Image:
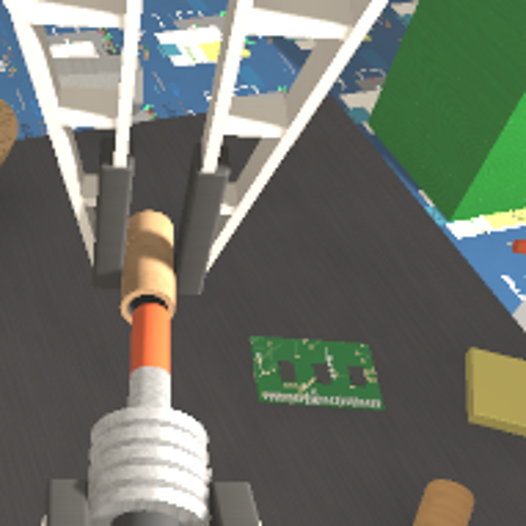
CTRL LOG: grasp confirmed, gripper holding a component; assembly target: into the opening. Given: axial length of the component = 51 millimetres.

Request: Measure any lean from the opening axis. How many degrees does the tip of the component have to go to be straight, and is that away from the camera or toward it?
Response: 4.1°, away from the camera

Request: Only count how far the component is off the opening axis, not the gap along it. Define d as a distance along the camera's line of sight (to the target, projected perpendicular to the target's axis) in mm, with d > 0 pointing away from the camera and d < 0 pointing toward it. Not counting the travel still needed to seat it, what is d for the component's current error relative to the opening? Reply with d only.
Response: -10
